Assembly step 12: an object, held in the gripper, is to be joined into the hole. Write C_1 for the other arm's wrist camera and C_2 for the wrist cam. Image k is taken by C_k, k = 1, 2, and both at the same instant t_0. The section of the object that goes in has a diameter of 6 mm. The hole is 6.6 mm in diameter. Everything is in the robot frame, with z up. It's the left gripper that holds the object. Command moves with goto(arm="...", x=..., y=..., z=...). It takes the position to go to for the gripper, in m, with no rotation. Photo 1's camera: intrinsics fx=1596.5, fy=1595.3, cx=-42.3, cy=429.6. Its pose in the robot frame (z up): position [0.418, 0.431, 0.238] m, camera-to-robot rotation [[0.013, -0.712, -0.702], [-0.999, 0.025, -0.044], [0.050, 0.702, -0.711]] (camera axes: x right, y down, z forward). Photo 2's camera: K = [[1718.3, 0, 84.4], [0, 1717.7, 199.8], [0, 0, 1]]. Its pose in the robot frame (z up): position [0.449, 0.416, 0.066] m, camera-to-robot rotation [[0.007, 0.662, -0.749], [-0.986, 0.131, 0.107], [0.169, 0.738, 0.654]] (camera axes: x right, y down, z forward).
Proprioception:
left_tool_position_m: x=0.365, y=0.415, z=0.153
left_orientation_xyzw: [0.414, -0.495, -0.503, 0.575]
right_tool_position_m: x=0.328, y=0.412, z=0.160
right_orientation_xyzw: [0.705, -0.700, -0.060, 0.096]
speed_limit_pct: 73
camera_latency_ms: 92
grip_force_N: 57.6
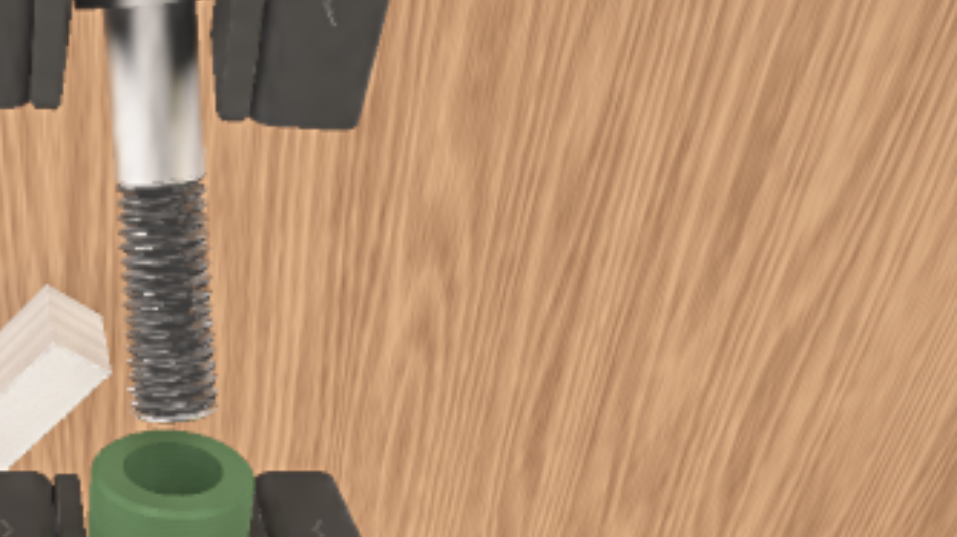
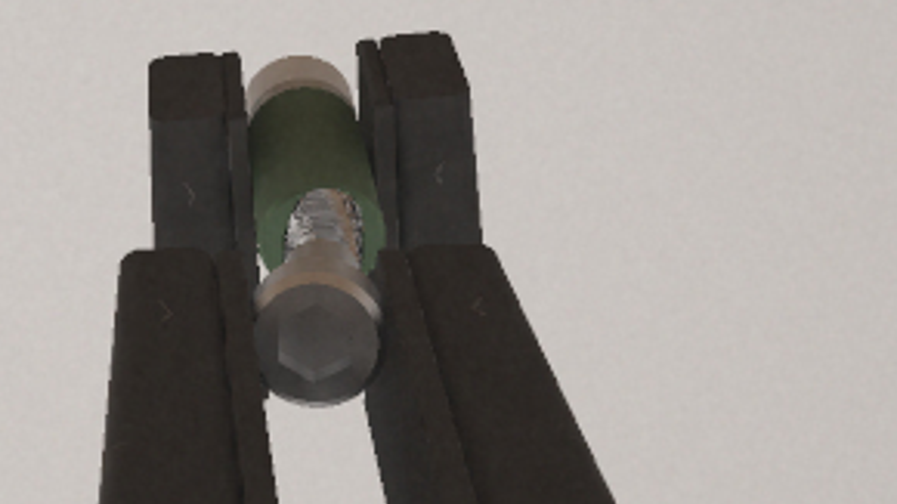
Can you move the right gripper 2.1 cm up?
goto(arm="right", x=0.328, y=0.412, z=0.181)
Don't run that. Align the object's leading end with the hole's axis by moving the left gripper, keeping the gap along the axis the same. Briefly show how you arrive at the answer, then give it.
Now at x=0.365, y=0.415, z=0.153
Move by x=0.001, y=0.000, z=0.003
x: 0.365 + 0.001 = 0.366
y: 0.415 + 0.000 = 0.415
z: 0.153 + 0.003 = 0.156
Answer: goto(arm="left", x=0.366, y=0.415, z=0.156)
